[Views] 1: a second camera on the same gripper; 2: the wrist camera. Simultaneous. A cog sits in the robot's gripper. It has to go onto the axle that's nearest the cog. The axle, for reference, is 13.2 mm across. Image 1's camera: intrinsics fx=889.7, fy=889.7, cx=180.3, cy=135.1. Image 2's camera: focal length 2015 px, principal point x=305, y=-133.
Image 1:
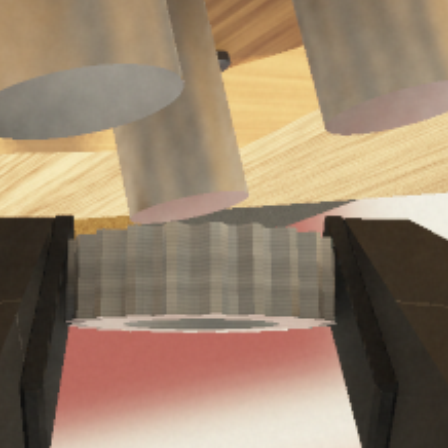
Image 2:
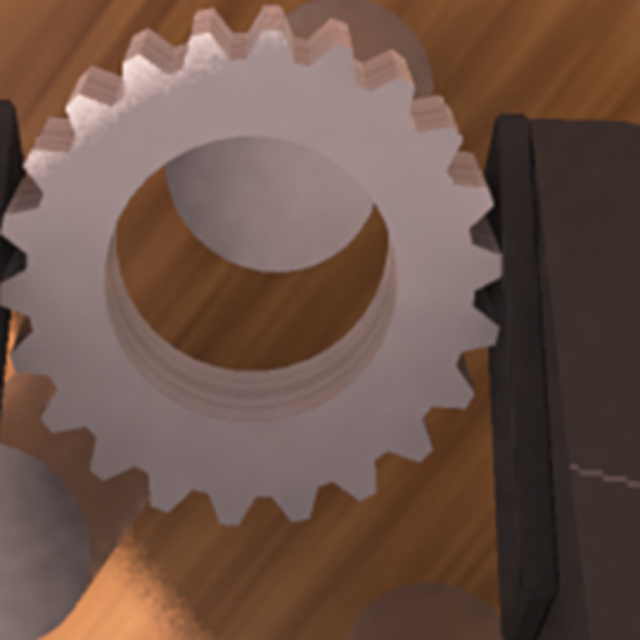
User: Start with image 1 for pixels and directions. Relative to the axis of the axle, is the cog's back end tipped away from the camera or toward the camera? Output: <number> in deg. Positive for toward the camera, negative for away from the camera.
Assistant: +1.4

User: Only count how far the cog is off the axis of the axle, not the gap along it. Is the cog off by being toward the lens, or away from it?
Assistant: Toward the lens, 3.4 mm.

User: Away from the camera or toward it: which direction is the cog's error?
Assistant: Toward the camera.

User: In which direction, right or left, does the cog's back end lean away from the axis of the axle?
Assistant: left

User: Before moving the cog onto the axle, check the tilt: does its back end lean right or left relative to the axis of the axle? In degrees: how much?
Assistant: 11.7° left

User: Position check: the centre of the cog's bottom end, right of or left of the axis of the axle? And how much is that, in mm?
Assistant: 0.3 mm right
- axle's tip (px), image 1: x=189, y=207
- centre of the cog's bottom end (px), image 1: x=200, y=245
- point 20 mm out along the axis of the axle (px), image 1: x=229, y=396
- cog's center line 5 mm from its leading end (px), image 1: x=200, y=294
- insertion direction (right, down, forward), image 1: [-0.20, -0.95, 0.25]
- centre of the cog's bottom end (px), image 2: x=252, y=239
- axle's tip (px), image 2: x=271, y=163
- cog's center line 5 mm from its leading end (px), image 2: x=251, y=264
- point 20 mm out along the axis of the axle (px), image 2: x=190, y=251
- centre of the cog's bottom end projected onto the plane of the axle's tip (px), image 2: x=268, y=219
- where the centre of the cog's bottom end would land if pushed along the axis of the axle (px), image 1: x=191, y=201

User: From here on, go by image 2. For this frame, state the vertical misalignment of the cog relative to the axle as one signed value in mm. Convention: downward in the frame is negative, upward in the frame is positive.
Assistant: -3.4 mm

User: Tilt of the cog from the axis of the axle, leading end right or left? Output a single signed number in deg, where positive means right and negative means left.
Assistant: -11.7
